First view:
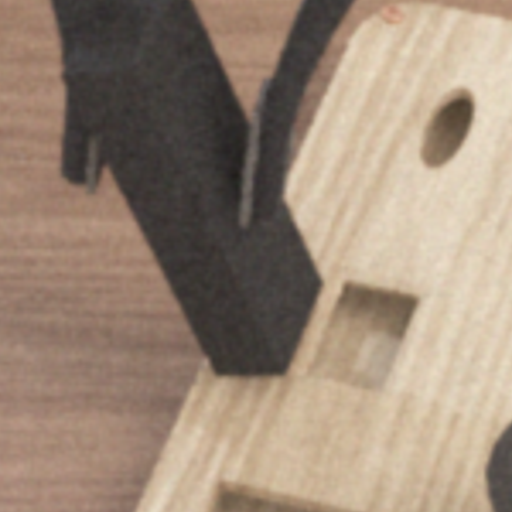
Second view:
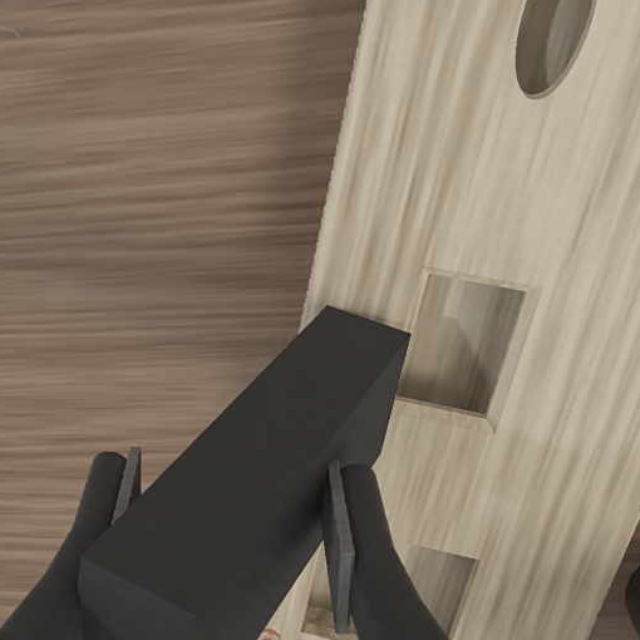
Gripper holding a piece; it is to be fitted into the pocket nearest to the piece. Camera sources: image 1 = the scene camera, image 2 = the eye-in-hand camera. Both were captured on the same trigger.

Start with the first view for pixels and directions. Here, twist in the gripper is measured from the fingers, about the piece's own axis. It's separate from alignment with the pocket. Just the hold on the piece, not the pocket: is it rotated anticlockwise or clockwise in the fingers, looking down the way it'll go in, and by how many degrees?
Clockwise, 7°

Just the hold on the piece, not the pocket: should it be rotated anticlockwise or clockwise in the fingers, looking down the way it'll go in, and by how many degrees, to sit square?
Anticlockwise, 7°

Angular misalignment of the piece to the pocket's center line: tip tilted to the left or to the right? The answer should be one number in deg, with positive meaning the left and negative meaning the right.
-17

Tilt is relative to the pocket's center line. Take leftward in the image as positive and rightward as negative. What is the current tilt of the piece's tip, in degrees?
-17°

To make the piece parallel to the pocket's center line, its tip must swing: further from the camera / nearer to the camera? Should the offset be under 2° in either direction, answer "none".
Further

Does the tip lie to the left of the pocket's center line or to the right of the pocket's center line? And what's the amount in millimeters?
14.7 mm left

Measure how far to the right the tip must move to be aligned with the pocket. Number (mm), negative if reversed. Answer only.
14.7

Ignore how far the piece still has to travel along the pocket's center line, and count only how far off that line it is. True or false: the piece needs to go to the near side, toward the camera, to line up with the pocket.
False

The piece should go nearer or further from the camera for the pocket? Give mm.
Further, 1.4 mm.

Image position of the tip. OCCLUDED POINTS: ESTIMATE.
(272, 334)

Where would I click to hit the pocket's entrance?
(362, 329)

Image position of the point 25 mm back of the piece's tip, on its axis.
(219, 224)

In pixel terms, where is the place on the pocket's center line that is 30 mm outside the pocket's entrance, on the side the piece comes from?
(357, 204)

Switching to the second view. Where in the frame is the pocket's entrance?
(458, 352)

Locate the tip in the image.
(356, 377)

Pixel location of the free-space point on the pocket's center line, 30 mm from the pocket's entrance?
(472, 476)

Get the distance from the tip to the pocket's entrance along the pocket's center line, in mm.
1.8

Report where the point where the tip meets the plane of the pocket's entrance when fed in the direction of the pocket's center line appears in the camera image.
(357, 371)

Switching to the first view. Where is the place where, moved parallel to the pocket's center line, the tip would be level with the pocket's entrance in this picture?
(273, 341)
